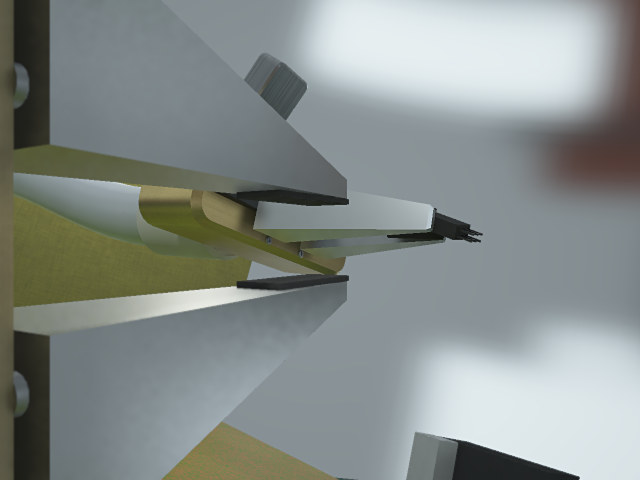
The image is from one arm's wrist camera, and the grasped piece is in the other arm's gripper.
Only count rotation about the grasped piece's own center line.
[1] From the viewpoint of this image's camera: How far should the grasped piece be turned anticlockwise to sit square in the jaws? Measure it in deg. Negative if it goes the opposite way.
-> -21
